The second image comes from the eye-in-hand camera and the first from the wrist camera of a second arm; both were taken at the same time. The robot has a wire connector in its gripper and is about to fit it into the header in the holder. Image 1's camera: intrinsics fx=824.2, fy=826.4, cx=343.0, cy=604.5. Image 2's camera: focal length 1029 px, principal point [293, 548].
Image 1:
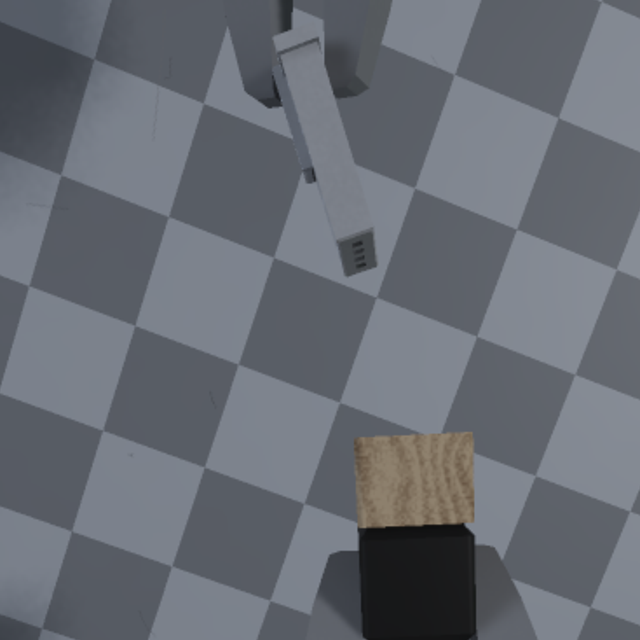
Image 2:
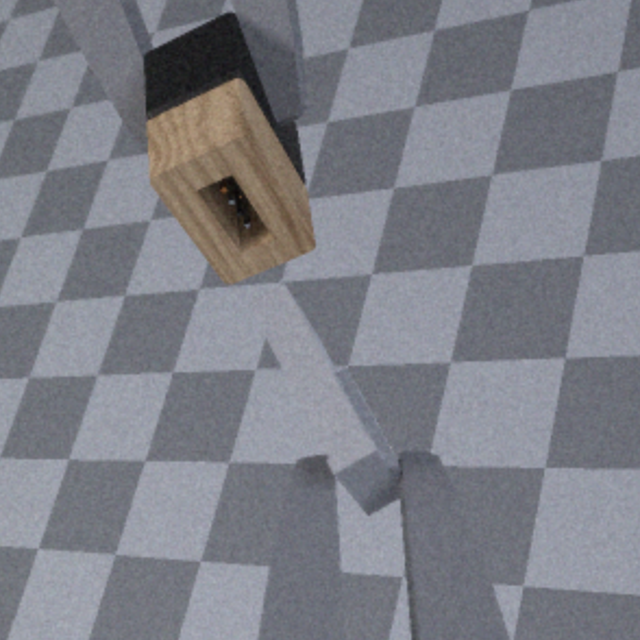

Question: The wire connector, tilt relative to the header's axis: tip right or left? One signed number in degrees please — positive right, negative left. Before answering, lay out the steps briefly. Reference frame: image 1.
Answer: Tip at [359, 255]
20 mm back along its center line: [315, 111]
If it were straight, that would be at [352, 92]
The difference has a component of 38.9 px left
At about 7.56 px/mm, that's 38.9 / 7.56 = 5.1 mm
Its tail end leans asin(5.1 / 20) = 15° that way, so its tip points right
=> 15
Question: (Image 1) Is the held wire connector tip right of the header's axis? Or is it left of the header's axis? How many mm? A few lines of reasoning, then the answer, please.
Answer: Tip at [359, 255], header at [408, 436]
Gap along the axis ≈ 24.1 mm
Pushed straight in, it lands at [366, 438]
Its miss has a component of 41.4 px left
Scale that way ≈ 7.08 px/mm
Offset = 41.4 / 7.08 = 5.8 mm
=> Left, 5.8 mm
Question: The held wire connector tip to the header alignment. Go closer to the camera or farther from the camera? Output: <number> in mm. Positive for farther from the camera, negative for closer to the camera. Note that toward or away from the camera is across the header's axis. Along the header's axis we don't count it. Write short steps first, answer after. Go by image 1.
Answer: Image 1: tip at [359, 255], header at [408, 436]
Image 2: tip at [283, 318], header at [236, 215]
Let g be the gap along the axis, d the offset away from image 1's camera, and s the offset to the right in image 1
s ≈ -5.8 mm
In image 1 it looks 24.1 mm out along the axis: 1.0 g - 0.01 d = 24.1
In image 2 it looks 13.0 mm out along the axis: 0.68 g + 0.69 d + 0.25 s = 13.0
Solving: g = 24.1 mm, d = -2.8 mm
=> 2.8
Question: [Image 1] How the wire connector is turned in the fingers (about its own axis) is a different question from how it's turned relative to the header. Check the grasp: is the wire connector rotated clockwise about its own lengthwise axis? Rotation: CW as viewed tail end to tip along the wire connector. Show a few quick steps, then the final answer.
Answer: Across its tip, its midline runs from [341, 261] to [376, 249]
Square in the fingers, that would run from [343, 263] to [375, 247]
So it's rolled about 19° counterclockwise
=> No
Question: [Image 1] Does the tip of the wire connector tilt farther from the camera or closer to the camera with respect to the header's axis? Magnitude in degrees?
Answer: Closer, 9 degrees
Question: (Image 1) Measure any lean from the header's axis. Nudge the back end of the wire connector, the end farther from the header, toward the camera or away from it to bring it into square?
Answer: Toward the camera
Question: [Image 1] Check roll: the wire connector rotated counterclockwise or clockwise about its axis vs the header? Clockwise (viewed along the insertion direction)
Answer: Clockwise
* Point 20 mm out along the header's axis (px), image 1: [403, 288]
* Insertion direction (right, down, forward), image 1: [0.05, 0.98, 0.18]
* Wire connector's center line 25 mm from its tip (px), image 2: [366, 474]
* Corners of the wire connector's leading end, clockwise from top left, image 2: [248, 303], [283, 281], [316, 333], [284, 352]
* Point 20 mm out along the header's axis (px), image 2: [248, 322]
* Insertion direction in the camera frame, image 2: [-0.10, -0.87, 0.49]
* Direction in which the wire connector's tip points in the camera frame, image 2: [-0.39, -0.82, 0.41]
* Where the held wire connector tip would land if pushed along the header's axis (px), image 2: [266, 187]
